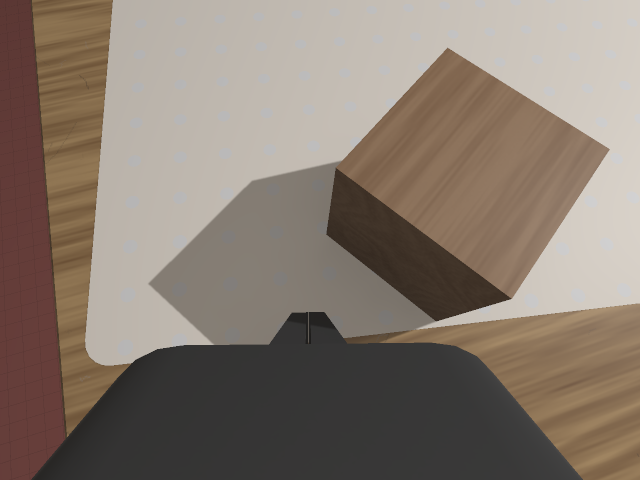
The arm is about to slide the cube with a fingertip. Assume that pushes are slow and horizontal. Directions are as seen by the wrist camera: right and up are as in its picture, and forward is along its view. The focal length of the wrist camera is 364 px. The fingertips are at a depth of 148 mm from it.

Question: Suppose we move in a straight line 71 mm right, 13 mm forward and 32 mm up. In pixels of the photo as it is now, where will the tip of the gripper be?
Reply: (470, 244)

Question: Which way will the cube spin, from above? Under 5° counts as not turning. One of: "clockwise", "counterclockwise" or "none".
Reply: counterclockwise

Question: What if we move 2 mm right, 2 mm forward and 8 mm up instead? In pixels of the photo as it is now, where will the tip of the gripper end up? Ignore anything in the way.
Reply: (313, 302)

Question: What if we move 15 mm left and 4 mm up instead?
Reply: (271, 314)

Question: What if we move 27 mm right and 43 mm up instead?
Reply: (375, 216)
